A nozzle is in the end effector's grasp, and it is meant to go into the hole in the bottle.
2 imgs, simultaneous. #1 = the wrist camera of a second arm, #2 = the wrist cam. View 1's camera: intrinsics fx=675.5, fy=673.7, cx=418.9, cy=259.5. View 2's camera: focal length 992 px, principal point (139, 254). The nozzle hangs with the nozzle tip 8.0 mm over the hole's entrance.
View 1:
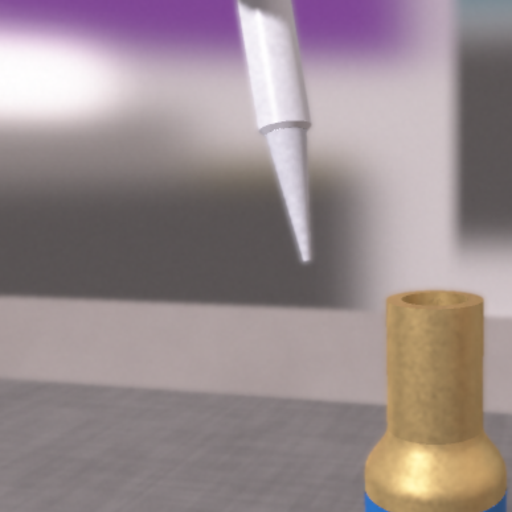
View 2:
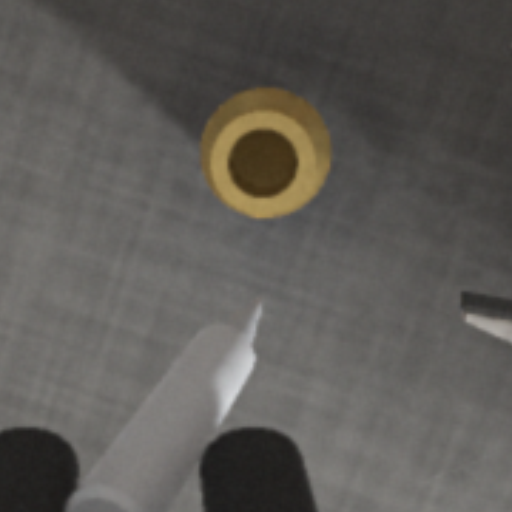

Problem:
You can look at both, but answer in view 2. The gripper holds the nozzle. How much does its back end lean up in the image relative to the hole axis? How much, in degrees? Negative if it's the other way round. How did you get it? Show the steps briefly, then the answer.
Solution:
Leading end at (258, 300)
50 mm back along its center line: (177, 421)
If it were straight, that would be at (251, 376)
The difference has a component of 51.2 px down in the image
At about 7.2 px/mm, that's 51.2 / 7.2 = 7.1 mm
Its back end leans asin(7.1 / 50) = 8° that way, so its leading end points up in the image
So: -8
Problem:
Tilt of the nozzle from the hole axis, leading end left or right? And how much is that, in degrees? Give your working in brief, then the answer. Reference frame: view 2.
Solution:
Leading end at (258, 300)
50 mm back along its center line: (177, 421)
If it were straight, that would be at (251, 376)
The difference has a component of 74.7 px left
At about 7.52 px/mm, that's 74.7 / 7.52 = 9.9 mm
Its back end leans asin(9.9 / 50) = 11° that way, so its leading end points right
So: right, 11°
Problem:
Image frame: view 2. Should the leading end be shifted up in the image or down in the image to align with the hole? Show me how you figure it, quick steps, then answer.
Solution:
Leading end at (258, 300), hole at (262, 163)
Gap along the axis ≈ 8.0 mm
Pushed straight in, it lands at (259, 292)
Its miss has a component of 128.7 px down in the image
Scale that way ≈ 5.29 px/mm
Offset = 128.7 / 5.29 = 24.3 mm
So: up
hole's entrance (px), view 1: (434, 298)
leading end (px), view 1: (307, 261)
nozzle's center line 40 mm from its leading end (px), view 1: (273, 56)
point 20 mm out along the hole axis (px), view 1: (434, 196)
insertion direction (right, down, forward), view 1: [0.01, 0.99, 0.14]
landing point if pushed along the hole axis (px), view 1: (308, 302)
